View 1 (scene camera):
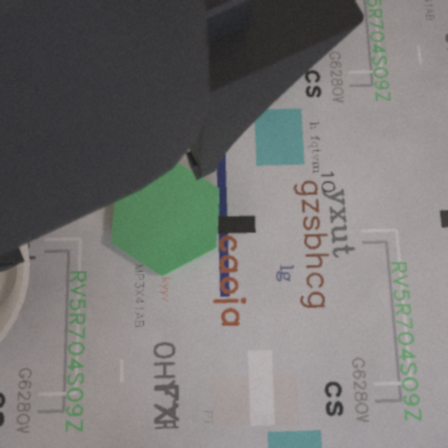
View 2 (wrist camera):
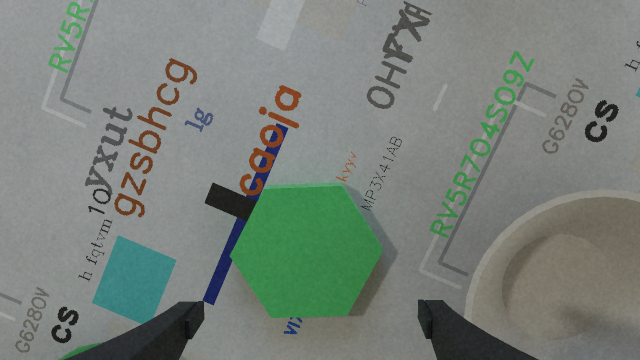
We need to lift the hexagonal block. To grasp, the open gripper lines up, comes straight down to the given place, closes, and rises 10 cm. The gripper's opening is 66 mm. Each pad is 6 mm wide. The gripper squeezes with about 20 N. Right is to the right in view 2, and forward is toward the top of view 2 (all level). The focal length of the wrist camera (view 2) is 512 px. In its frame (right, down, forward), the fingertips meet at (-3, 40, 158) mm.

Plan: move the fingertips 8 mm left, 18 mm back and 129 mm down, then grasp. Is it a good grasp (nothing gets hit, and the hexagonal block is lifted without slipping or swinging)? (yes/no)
no

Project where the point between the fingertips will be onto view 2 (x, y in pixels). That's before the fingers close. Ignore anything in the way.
(307, 251)

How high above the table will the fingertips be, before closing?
6 mm
